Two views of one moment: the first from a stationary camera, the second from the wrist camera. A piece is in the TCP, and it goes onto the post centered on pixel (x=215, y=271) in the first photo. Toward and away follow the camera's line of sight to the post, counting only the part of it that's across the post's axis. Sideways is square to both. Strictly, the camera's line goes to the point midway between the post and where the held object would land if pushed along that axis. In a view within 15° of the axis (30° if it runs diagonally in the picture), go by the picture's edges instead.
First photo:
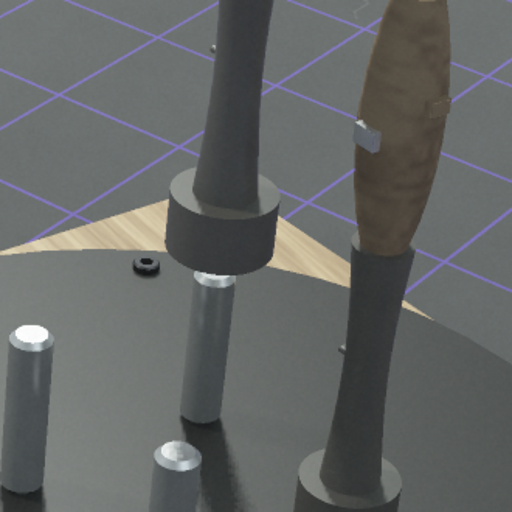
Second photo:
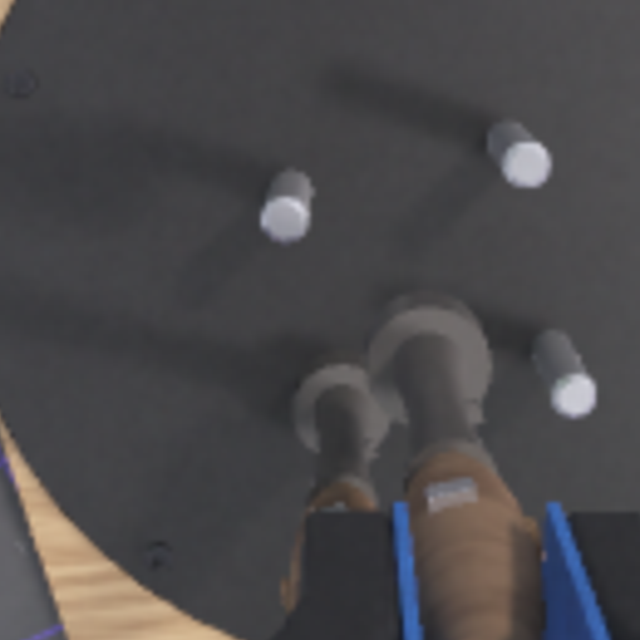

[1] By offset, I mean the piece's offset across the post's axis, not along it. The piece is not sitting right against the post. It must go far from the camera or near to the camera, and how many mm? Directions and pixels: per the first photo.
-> Far from the camera, by 28.8 mm.
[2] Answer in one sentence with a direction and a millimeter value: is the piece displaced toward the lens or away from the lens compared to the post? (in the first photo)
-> It is displaced 28.8 mm toward the lens.
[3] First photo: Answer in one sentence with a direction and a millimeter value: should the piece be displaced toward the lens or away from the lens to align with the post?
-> It should be displaced 28.8 mm away from the lens.
